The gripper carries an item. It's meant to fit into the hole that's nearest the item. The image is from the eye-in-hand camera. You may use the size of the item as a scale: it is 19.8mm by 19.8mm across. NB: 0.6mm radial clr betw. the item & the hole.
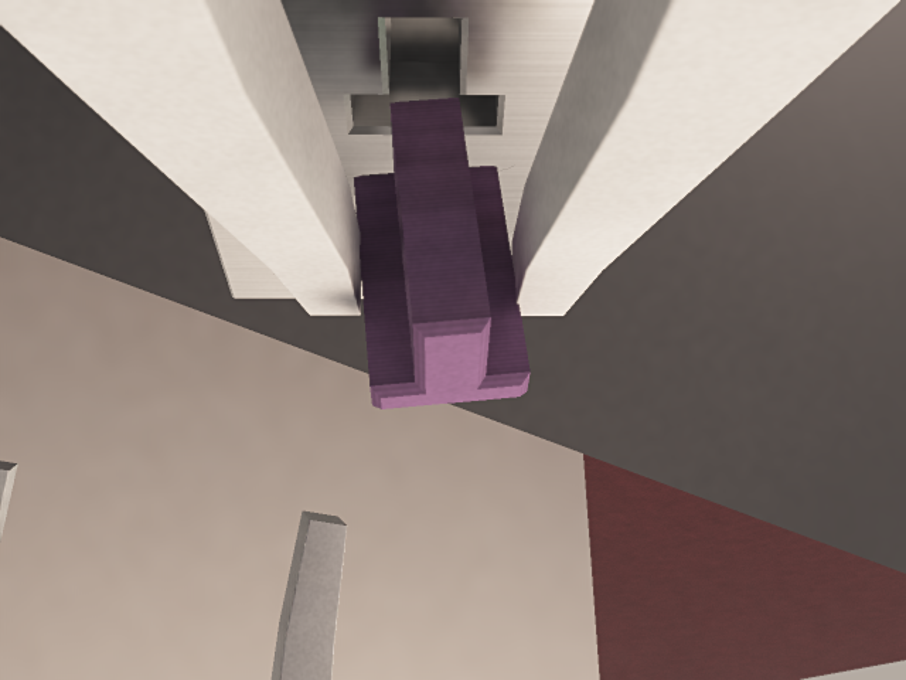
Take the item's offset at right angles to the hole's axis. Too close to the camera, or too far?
Too far.

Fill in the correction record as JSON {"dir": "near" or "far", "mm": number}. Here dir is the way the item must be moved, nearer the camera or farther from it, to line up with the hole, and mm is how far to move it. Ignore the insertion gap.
{"dir": "near", "mm": 1.3}

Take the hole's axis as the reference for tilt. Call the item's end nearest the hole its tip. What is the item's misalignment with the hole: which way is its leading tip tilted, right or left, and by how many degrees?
Left, 5.8 degrees
